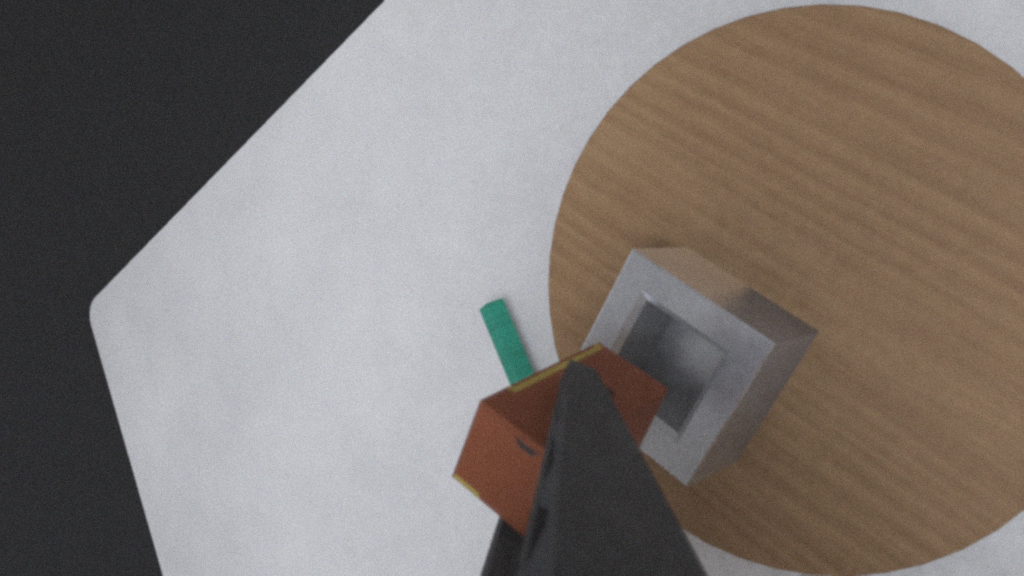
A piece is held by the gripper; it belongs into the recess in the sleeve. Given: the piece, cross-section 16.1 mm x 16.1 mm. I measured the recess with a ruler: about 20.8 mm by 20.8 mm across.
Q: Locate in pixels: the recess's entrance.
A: [659, 366]
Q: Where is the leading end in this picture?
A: [619, 397]
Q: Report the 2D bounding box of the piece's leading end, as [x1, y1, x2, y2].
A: [576, 346, 665, 448]
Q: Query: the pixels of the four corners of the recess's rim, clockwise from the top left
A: [643, 299], [721, 354], [674, 434], [602, 377]
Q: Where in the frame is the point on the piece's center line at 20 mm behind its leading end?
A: [563, 432]
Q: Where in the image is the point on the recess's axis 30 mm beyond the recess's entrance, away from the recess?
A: [583, 386]
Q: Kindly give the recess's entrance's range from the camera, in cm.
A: 18.6 cm
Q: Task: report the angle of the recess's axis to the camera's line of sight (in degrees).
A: 28.8°
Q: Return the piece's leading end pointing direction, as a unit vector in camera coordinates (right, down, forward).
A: [0.59, -0.20, 0.79]
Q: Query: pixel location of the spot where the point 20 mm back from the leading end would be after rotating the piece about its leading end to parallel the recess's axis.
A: [560, 415]
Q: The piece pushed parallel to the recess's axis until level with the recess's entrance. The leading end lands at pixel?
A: [673, 381]
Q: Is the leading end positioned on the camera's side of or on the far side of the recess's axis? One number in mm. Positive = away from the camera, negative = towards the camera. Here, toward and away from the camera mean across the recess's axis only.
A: -2.3
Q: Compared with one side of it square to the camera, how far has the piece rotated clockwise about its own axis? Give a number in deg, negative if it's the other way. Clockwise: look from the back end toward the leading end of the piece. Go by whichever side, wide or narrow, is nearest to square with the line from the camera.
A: -28.1
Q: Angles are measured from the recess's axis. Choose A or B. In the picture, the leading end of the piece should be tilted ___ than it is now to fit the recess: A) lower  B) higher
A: A
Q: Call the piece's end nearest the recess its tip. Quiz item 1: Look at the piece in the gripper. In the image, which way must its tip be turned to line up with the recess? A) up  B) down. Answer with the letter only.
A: B
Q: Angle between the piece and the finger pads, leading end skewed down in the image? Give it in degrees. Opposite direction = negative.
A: -6.9
